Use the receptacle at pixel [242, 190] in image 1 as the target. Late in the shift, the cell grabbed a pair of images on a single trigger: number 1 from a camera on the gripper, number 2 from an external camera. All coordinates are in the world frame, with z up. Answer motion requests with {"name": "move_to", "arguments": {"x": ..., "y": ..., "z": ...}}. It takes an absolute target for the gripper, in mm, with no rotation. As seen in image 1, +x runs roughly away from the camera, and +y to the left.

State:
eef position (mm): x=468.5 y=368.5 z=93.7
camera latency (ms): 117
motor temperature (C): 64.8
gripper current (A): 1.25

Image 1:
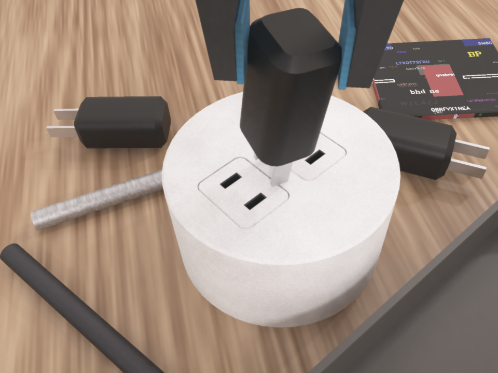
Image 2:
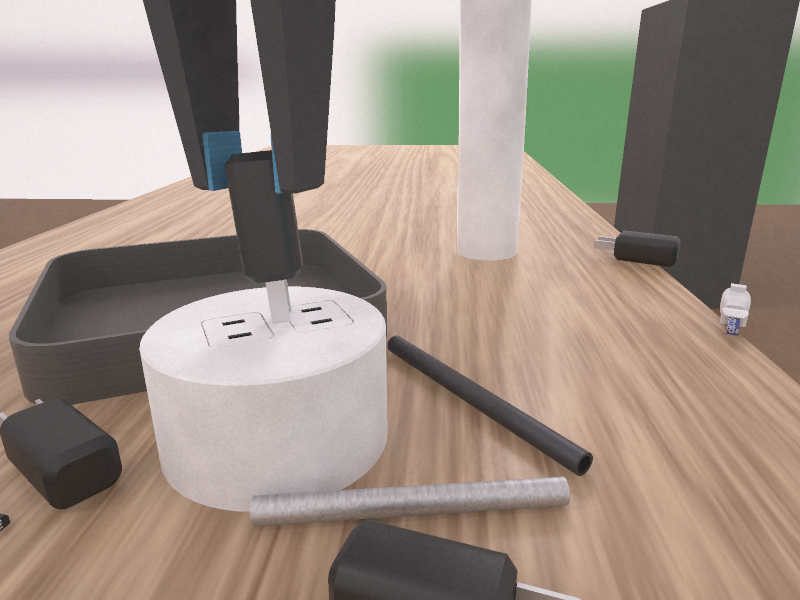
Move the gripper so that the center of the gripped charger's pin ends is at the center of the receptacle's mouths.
{"name": "move_to", "arguments": {"x": 461.5, "y": 379.1, "z": 92.5}}
